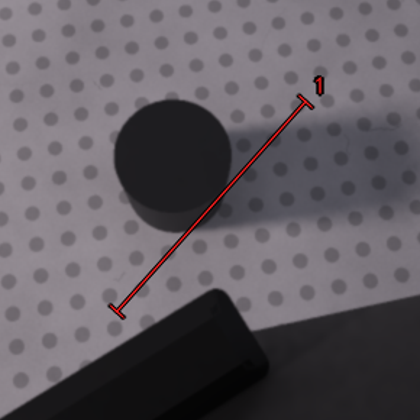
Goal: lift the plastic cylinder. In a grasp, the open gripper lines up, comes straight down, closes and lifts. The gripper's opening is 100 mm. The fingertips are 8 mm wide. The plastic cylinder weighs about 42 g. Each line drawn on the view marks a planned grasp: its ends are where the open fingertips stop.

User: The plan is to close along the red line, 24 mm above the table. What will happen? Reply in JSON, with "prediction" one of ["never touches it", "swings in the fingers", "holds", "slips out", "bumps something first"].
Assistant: {"prediction": "slips out"}
